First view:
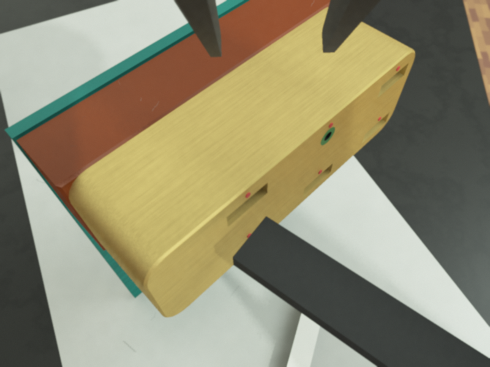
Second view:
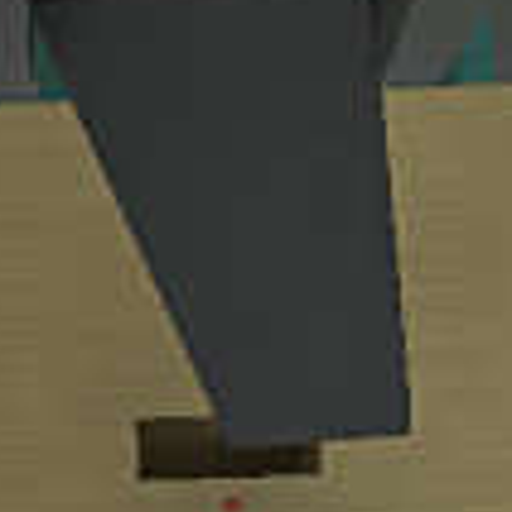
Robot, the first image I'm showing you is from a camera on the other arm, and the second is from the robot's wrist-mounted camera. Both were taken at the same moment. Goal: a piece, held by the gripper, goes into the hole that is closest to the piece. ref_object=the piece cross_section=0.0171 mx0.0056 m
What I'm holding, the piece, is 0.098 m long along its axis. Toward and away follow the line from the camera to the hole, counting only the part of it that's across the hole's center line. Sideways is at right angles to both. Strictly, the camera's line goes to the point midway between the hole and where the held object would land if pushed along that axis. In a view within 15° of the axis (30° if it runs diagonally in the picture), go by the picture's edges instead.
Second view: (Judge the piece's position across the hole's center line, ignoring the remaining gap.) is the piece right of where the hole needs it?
yes
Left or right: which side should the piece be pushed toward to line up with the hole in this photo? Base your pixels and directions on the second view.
left
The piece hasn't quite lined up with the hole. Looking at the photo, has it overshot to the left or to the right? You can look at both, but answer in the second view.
It has overshot to the right.
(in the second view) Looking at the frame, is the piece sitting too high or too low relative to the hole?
Too high
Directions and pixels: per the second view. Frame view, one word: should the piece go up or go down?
down
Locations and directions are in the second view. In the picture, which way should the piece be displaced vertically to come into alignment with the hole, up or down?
Down
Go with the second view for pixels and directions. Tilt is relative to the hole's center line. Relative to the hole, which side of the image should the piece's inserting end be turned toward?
Left
